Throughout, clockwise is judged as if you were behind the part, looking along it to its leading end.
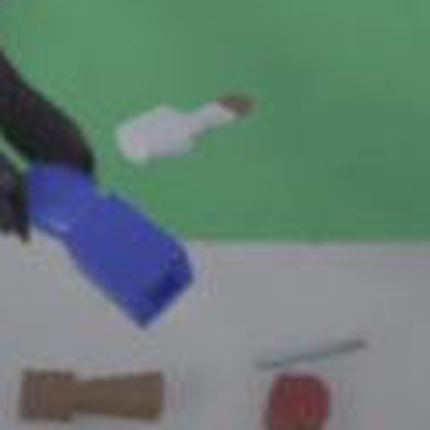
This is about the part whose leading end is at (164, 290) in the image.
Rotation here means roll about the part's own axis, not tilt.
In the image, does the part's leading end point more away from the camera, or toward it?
Toward
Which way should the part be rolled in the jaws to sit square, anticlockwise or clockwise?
Anticlockwise
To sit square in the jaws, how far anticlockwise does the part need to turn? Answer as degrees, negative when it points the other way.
+19
